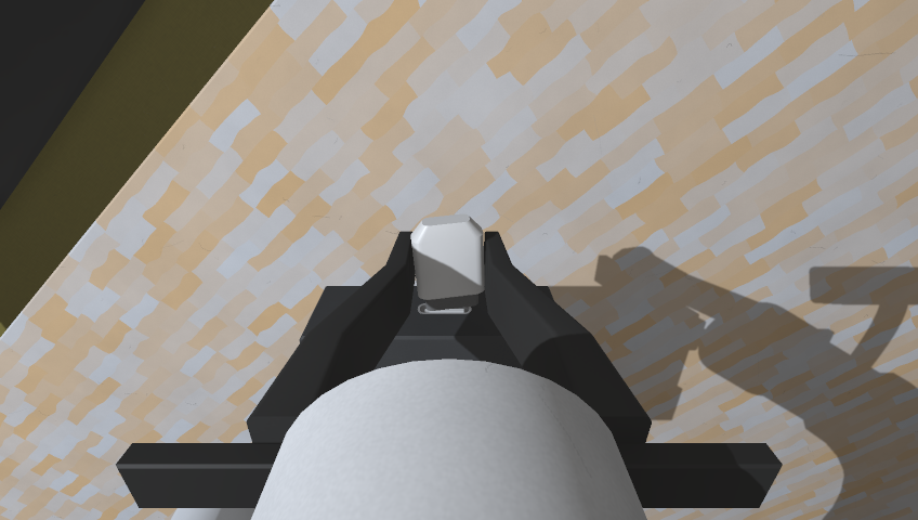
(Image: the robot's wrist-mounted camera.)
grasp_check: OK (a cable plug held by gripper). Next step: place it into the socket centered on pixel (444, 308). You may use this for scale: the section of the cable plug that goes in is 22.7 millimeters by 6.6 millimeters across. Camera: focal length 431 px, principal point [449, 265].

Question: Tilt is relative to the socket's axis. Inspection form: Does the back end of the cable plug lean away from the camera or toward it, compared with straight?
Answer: The back end leans 3° toward the camera.

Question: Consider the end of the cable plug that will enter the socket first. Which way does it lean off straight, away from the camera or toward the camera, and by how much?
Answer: Away from the camera, 3°

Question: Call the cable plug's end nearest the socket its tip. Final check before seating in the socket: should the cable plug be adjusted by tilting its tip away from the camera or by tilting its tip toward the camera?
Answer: It should be adjusted by tilting its tip 3° toward the camera.

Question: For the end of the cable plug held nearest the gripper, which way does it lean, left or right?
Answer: left

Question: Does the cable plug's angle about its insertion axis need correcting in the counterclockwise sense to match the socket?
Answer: No.

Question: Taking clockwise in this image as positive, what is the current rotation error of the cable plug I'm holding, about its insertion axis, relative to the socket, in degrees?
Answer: -6°

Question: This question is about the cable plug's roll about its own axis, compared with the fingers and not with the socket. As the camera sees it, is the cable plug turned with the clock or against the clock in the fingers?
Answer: against

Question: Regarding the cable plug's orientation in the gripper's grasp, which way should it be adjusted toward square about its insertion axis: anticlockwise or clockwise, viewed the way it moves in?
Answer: Clockwise

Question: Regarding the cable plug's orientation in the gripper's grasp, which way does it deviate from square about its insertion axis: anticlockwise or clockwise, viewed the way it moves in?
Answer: Anticlockwise

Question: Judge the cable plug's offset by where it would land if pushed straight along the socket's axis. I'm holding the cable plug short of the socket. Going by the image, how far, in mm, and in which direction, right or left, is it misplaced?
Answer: 3.5 mm, right

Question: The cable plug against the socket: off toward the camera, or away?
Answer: toward the camera
